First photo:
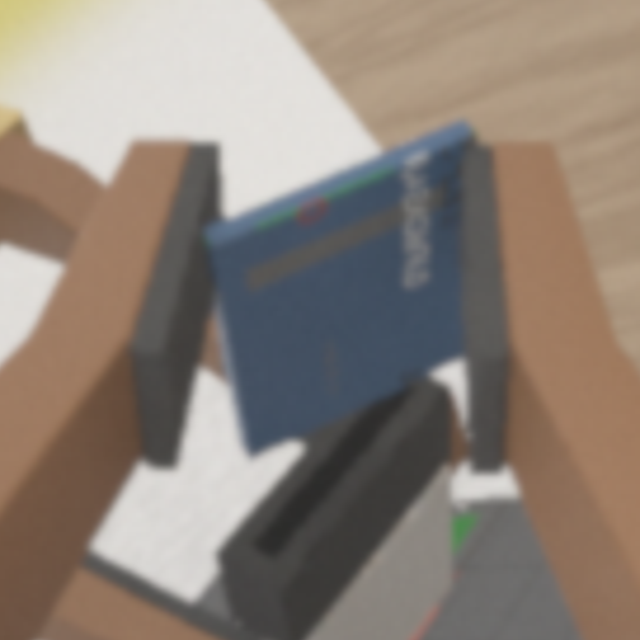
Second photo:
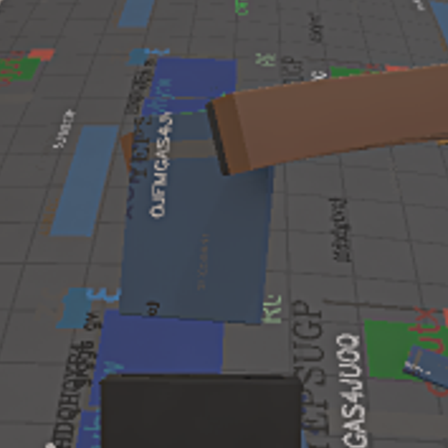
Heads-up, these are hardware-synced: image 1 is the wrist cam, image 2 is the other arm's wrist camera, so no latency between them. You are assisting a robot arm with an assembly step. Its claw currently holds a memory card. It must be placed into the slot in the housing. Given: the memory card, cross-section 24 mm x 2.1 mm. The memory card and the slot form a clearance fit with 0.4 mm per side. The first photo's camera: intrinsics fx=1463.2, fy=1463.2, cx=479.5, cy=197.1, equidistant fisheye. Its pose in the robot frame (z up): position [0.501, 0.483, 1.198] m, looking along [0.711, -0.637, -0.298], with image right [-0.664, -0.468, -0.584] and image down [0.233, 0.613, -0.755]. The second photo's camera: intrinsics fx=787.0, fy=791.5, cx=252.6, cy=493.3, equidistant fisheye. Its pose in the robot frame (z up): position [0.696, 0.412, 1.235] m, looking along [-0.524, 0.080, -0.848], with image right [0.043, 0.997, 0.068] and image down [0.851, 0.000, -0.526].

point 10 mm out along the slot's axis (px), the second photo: [202, 309]
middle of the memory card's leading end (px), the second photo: [186, 319]

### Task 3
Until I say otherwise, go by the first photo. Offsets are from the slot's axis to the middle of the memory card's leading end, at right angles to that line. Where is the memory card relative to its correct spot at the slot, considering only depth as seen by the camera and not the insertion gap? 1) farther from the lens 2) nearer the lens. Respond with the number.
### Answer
1

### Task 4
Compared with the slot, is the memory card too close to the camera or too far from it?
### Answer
Too far
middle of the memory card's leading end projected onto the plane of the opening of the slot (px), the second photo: [186, 375]

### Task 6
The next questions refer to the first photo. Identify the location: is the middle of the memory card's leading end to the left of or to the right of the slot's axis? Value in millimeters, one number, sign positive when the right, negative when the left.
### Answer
3
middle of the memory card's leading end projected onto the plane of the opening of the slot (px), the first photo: [360, 452]
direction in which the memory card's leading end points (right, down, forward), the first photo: [-0.03, 0.66, 0.75]
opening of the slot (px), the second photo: [202, 376]

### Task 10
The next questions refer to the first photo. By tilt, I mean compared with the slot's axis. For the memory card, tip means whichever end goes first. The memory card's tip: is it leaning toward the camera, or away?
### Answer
away

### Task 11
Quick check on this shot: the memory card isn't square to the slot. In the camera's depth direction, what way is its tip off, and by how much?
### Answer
Away from the camera, 4.8°

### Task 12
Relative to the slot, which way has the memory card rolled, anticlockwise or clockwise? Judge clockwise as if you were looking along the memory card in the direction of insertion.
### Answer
clockwise

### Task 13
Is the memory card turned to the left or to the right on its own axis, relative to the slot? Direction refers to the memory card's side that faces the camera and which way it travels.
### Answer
left
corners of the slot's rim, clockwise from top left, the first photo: [393, 376], [416, 388], [274, 558], [250, 544]
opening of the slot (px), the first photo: [336, 463]
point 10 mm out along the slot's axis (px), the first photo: [329, 403]
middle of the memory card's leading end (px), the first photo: [356, 400]

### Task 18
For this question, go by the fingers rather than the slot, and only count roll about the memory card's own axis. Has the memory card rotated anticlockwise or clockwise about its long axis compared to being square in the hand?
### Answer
anticlockwise
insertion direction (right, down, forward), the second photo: [-0.02, 0.96, 0.28]
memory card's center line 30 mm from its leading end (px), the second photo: [203, 124]
